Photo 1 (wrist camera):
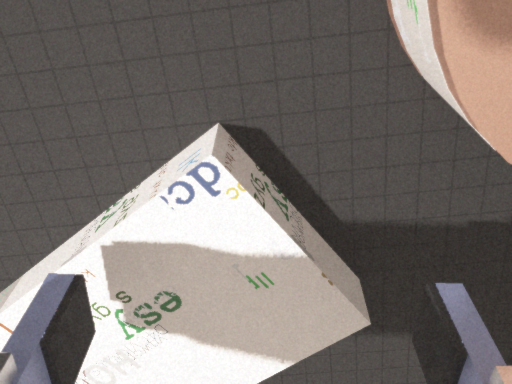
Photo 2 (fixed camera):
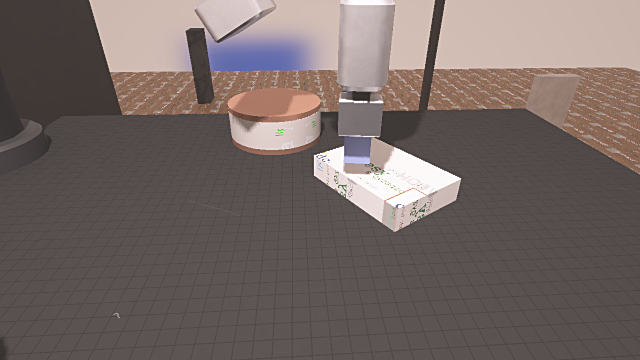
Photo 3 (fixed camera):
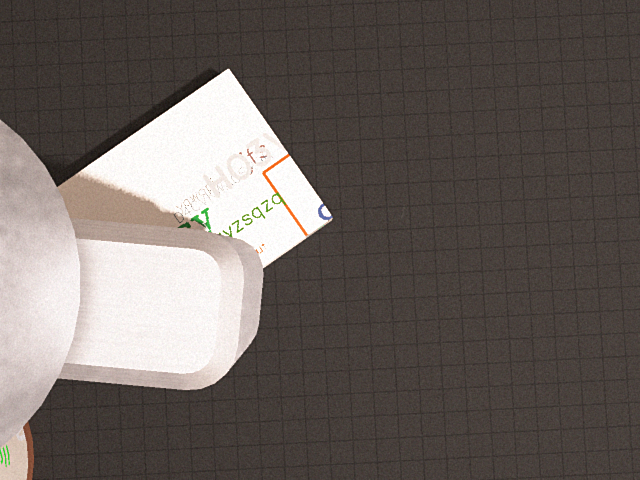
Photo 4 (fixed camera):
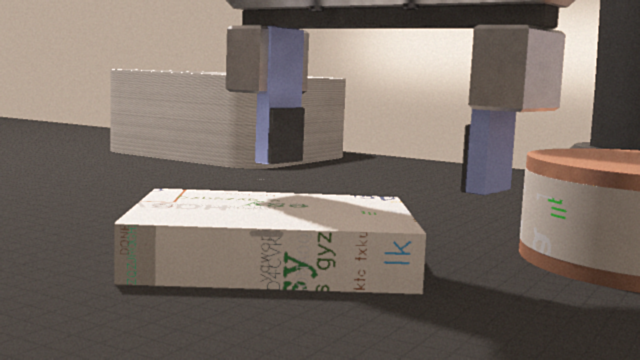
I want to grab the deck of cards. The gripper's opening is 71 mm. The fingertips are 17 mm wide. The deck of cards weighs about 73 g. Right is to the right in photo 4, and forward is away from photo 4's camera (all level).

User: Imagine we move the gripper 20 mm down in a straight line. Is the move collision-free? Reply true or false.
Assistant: false
